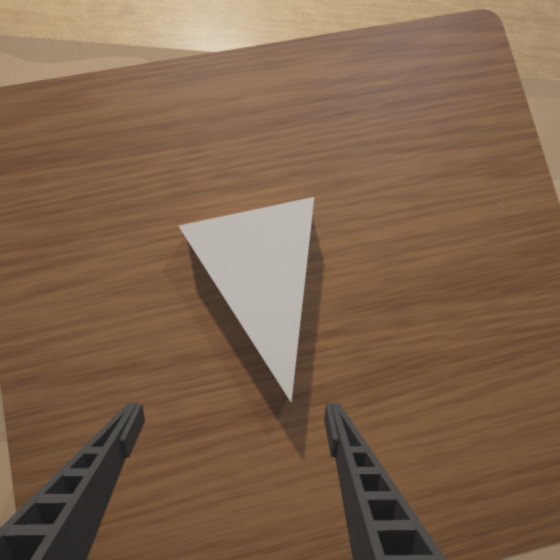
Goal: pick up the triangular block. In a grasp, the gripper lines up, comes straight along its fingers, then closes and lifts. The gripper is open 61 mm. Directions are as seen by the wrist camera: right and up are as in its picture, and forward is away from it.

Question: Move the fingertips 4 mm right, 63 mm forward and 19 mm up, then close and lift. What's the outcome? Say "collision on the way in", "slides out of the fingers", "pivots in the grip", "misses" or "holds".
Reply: holds

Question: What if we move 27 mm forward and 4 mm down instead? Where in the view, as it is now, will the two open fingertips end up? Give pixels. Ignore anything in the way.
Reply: (171, 394) and (316, 395)

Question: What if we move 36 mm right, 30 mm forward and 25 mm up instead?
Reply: (257, 324) and (397, 326)

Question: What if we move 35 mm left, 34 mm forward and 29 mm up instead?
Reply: (97, 314) and (237, 315)

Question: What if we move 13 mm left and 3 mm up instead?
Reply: (105, 403) and (286, 403)

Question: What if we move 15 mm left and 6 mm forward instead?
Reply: (108, 405) and (280, 405)

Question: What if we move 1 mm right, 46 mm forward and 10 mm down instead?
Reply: (186, 393) and (313, 394)
